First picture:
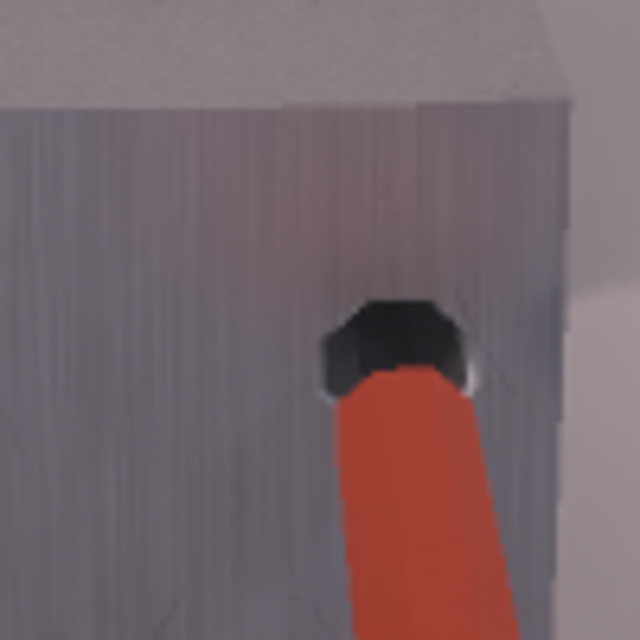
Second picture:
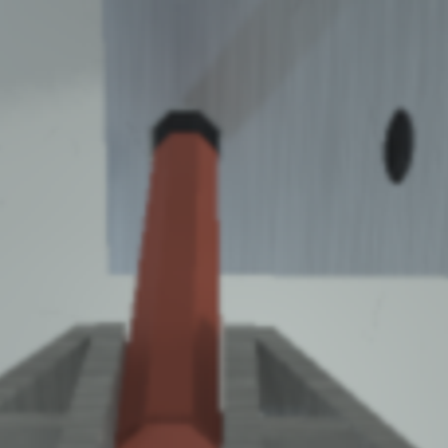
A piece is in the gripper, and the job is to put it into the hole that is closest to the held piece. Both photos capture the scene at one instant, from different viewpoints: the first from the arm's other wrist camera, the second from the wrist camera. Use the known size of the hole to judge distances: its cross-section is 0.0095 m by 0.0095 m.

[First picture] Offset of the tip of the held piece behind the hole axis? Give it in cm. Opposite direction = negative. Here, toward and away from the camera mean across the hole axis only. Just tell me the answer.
-0.03
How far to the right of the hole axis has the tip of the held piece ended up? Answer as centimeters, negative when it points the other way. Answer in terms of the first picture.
-0.02
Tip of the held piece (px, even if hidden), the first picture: (403, 422)
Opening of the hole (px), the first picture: (397, 365)
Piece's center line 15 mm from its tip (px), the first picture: (420, 537)
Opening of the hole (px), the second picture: (185, 143)
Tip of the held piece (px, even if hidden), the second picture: (185, 164)
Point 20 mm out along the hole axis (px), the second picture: (182, 188)
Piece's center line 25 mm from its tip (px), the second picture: (181, 227)
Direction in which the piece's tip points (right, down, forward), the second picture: [-0.01, -0.39, 0.92]
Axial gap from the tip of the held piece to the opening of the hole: 0.87 cm
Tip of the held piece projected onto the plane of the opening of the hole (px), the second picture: (186, 145)
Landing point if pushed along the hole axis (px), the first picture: (394, 362)
